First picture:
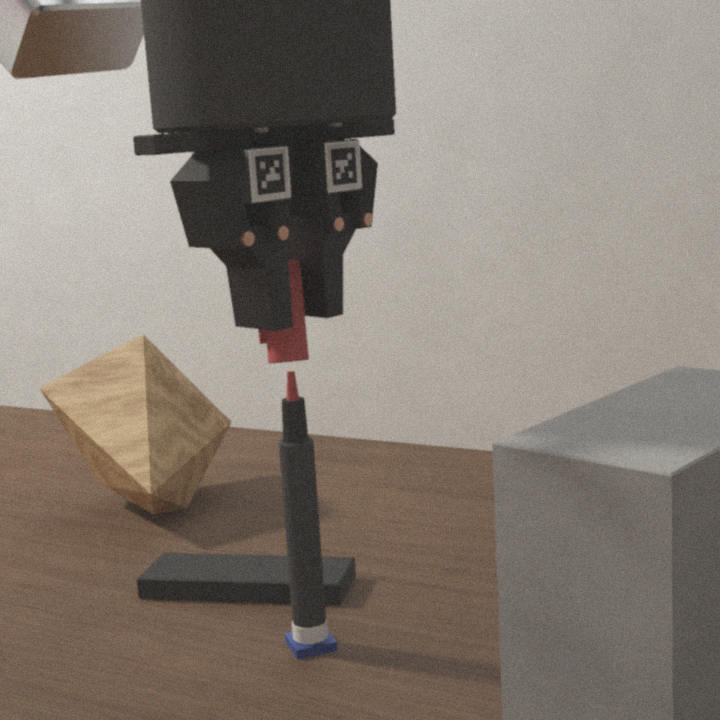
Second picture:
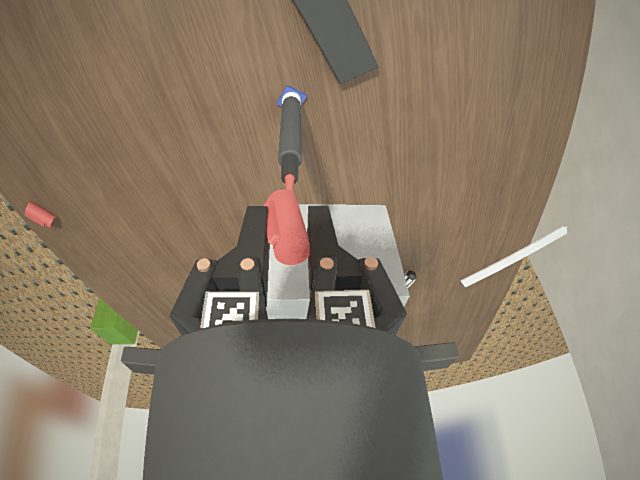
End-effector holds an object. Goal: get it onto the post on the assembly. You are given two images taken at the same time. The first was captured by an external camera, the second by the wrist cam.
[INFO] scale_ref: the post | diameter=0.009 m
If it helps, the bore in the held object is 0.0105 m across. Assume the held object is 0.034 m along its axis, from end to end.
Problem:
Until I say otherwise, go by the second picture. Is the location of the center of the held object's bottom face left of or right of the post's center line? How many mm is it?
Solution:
Left, 3.3 mm
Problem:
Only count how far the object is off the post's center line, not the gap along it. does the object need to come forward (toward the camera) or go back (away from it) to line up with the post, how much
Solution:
forward, 3.0 mm
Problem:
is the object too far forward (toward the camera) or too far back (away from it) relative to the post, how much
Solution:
too far back, 3.0 mm
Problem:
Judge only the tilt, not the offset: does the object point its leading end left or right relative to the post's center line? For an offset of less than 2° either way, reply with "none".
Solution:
Left
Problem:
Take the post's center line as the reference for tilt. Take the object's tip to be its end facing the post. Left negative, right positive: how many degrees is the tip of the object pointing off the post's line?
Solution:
-8°
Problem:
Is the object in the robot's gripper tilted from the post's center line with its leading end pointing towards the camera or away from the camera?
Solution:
Away
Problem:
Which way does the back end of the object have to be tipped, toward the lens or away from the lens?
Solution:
Away from the lens
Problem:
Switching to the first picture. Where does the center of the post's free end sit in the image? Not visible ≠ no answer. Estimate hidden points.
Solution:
(290,371)
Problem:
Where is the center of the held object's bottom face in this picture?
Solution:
(288,361)
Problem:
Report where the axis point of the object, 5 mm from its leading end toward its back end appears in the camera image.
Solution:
(287,347)
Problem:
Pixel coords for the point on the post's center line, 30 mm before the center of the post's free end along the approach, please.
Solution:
(284,285)
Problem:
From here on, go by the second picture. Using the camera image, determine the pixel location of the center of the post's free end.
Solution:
(289,191)
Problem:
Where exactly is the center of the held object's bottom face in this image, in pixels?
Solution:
(282,202)
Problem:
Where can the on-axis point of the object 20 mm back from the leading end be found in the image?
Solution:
(287,228)
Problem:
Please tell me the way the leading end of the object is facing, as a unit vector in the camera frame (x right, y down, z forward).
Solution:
[-0.21, -0.61, 0.77]
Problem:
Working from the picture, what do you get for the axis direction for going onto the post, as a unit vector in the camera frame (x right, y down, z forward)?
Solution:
[-0.06, -0.75, 0.66]
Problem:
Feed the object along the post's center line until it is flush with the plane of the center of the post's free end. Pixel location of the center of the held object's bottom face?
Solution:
(282,196)
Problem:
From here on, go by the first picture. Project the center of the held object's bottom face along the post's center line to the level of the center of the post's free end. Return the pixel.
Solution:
(289,374)
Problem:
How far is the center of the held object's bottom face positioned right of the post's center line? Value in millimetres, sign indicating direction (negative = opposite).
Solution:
-0.5
